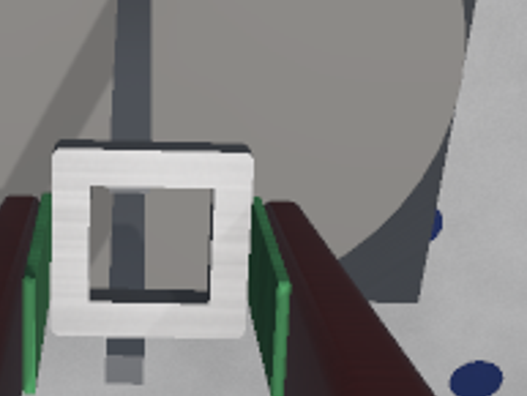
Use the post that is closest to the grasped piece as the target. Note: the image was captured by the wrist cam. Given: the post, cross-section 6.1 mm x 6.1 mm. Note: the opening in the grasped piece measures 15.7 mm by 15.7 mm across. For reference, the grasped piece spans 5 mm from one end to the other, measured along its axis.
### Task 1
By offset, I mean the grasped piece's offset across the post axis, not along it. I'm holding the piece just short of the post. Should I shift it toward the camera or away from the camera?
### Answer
I should shift it away from the camera.

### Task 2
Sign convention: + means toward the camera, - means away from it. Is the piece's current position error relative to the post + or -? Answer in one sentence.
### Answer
The error is +.

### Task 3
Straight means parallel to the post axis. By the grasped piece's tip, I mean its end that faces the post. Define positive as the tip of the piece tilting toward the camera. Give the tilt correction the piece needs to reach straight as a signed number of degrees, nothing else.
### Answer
17

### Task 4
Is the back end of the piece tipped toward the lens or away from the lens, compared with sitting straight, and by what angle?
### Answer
Toward the lens, 17°

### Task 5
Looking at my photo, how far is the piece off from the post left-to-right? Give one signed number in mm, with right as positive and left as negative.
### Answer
+2.9 mm

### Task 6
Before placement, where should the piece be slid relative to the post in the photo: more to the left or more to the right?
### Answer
It should be slid more to the left.
